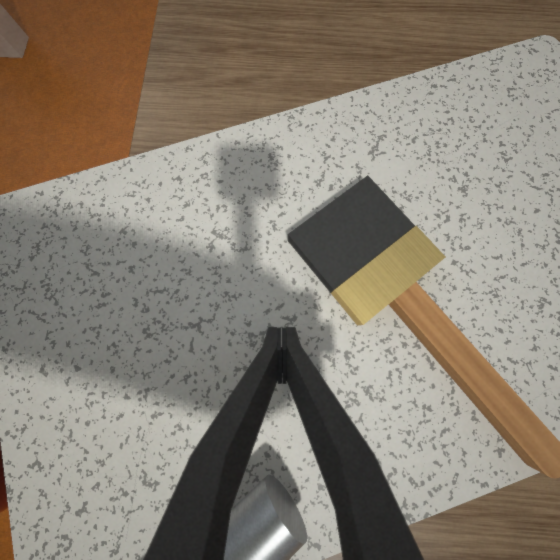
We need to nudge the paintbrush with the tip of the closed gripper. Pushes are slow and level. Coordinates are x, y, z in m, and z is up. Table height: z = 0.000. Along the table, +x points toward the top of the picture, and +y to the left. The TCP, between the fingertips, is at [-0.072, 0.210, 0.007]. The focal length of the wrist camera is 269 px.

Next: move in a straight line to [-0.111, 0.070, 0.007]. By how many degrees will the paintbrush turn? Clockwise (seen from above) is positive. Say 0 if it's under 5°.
-13
